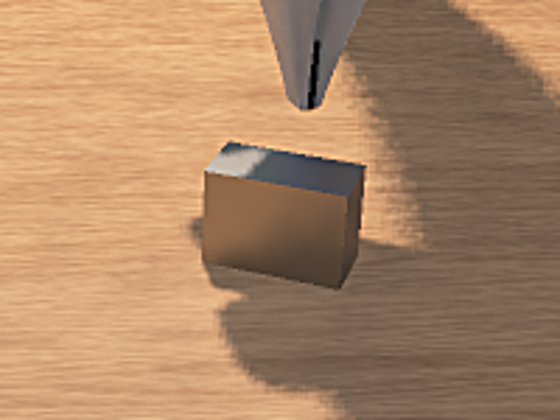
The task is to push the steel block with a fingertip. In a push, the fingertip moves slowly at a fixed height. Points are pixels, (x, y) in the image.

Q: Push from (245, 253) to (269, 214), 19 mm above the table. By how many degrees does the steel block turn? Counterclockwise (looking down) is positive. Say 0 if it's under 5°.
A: -19
